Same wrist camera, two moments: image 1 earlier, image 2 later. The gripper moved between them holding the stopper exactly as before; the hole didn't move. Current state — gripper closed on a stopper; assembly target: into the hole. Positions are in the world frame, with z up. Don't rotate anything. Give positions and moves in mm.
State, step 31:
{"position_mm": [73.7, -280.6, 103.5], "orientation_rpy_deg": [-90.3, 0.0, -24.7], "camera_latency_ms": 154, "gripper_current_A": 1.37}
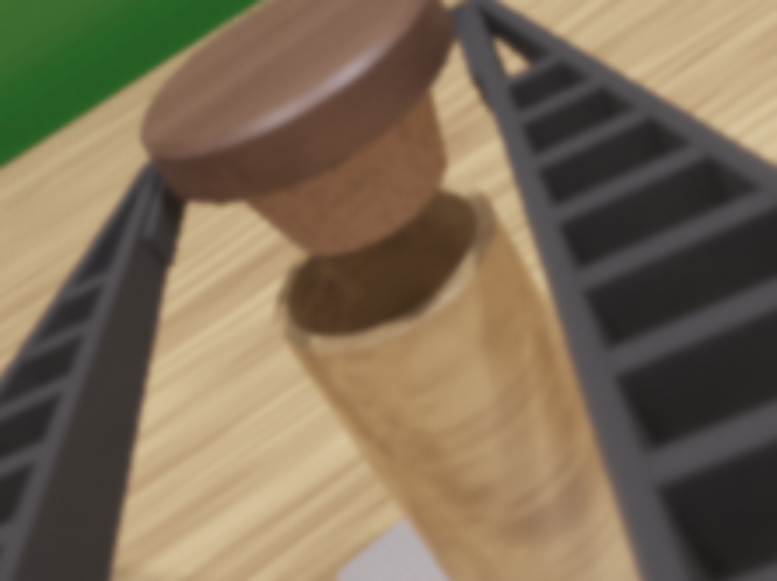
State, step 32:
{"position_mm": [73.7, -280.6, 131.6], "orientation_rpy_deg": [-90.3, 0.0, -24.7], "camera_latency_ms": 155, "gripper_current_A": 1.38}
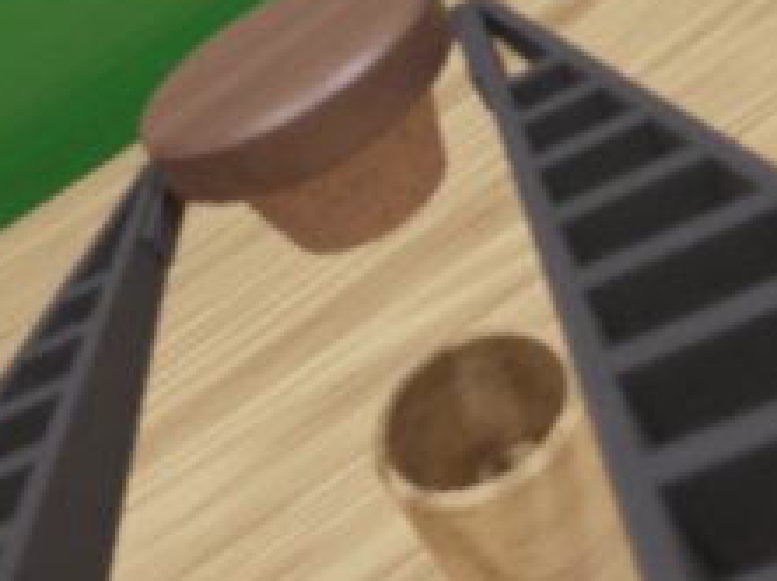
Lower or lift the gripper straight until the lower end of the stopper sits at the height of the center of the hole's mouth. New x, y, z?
[73.7, -280.6, 91.9]
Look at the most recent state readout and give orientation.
[-90.3, 0.0, -24.7]
